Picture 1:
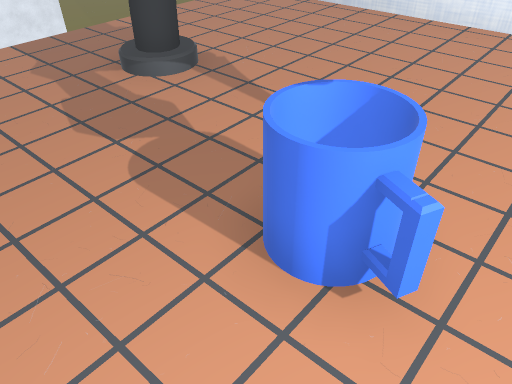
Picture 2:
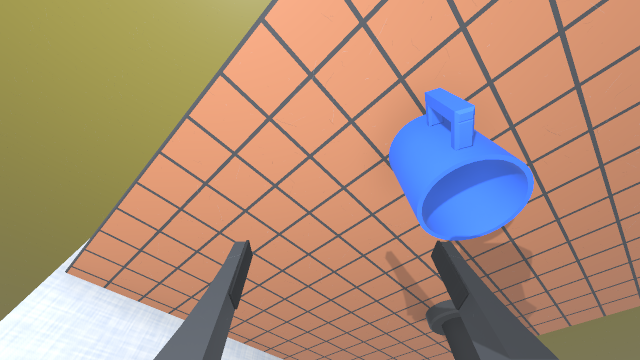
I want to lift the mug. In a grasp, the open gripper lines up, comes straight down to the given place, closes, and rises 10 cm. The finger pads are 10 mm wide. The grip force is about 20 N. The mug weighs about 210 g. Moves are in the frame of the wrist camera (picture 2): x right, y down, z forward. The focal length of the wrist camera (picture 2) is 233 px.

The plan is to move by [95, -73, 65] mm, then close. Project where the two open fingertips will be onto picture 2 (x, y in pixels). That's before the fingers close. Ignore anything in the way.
[411, 118] and [522, 118]

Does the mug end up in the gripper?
Yes.

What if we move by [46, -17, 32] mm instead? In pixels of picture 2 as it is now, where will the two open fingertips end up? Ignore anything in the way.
[347, 202] and [486, 202]

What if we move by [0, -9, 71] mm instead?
[279, 207] and [386, 208]
